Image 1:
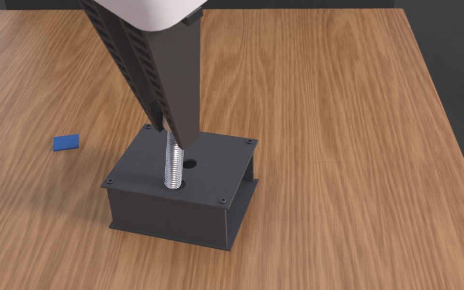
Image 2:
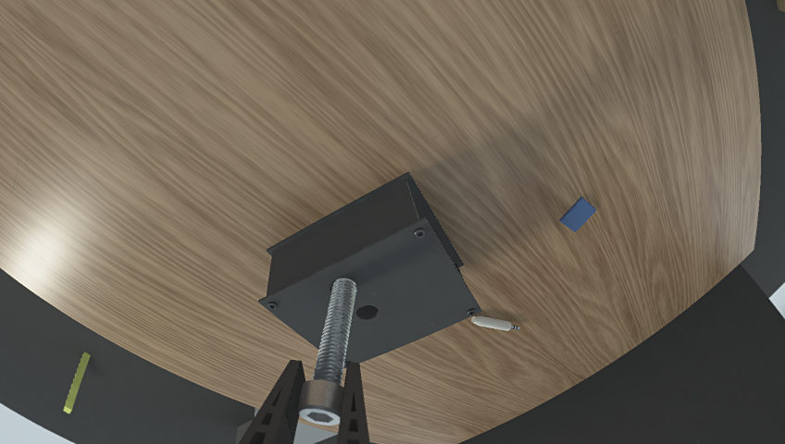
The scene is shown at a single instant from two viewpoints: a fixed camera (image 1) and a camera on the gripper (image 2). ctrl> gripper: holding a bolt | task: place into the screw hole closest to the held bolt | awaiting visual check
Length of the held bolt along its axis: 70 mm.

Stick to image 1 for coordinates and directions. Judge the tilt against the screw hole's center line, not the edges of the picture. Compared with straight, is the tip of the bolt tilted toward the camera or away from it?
The tip is tilted 9.0° away from the camera.

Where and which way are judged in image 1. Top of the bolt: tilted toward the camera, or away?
Toward

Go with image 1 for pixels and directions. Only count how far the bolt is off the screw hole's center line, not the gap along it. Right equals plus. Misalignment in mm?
-3 mm

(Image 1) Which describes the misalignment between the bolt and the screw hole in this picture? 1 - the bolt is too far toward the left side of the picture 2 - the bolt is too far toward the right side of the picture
1

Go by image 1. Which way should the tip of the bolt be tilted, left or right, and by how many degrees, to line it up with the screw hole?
Right, 6.9 degrees
